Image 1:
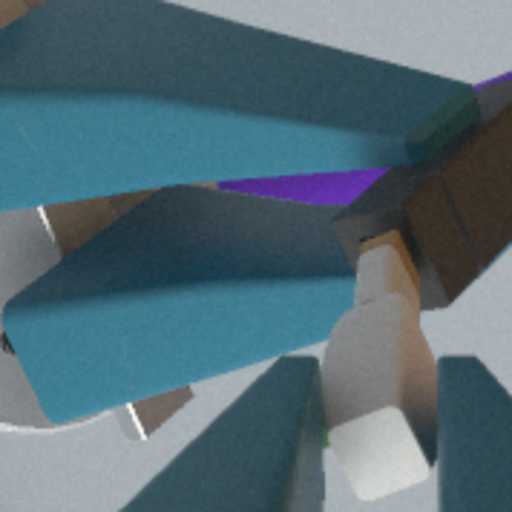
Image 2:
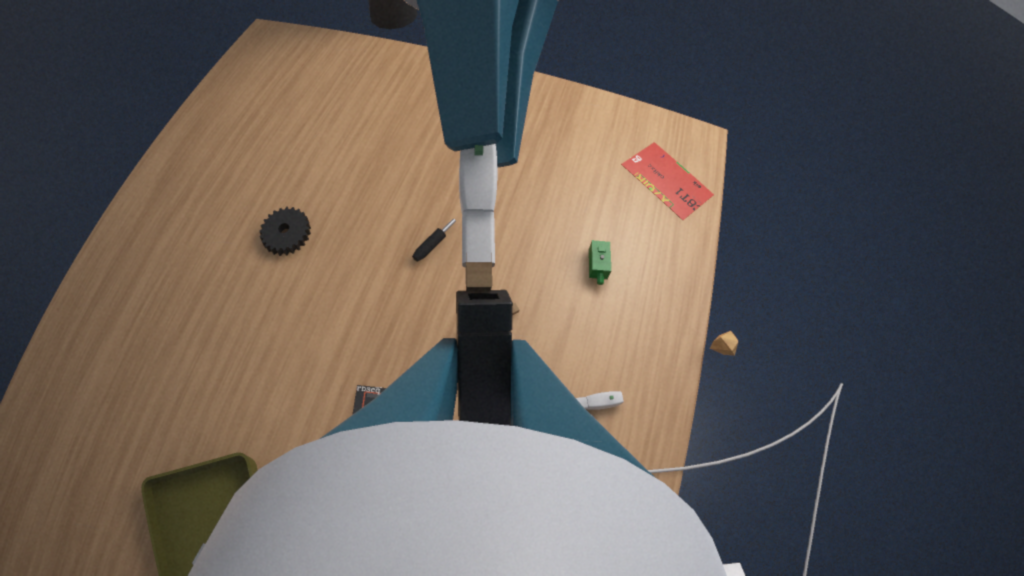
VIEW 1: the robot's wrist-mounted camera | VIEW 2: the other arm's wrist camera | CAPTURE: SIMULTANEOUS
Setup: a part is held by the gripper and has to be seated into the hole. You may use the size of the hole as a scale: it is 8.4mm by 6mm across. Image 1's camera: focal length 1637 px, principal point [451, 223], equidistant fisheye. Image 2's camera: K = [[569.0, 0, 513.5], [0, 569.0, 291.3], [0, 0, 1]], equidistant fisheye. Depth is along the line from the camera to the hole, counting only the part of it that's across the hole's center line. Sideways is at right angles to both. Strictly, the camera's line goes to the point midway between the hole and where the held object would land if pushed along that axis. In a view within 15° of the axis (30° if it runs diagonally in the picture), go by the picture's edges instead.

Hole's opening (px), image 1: [388, 264]
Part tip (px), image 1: [390, 259]
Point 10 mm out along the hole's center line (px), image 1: [346, 303]
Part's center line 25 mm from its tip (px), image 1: [385, 340]
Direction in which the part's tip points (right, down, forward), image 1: [-0.01, -0.35, 0.94]
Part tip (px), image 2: [478, 289]
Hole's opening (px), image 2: [483, 296]
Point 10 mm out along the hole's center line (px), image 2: [483, 262]
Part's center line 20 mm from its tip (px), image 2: [478, 225]
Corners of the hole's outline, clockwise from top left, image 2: [468, 293], [497, 292], [499, 298], [469, 299]
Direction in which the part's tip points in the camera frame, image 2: [0.03, 0.96, -0.27]
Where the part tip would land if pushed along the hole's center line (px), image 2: [478, 294]
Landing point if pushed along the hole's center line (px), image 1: [396, 254]
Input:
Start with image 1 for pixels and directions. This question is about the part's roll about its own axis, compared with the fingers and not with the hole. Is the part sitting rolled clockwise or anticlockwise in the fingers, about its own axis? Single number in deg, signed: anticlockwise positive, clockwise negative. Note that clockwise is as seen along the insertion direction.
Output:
23
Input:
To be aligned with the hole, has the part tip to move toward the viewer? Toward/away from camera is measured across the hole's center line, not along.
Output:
No
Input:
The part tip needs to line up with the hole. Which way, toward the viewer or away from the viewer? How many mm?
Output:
Away, 2.4 mm
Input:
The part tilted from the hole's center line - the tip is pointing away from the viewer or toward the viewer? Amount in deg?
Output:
Away, 30°
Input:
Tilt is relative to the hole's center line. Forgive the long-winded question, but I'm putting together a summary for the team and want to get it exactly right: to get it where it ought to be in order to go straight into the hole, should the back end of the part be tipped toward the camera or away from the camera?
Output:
Away
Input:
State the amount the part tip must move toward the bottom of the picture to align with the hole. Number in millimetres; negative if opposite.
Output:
0.2
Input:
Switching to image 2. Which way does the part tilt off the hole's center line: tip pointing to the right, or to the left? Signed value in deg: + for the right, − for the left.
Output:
1
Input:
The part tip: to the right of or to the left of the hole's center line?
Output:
Left
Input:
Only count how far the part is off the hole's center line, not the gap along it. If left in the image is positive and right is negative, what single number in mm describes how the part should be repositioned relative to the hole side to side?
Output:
-1.3 mm
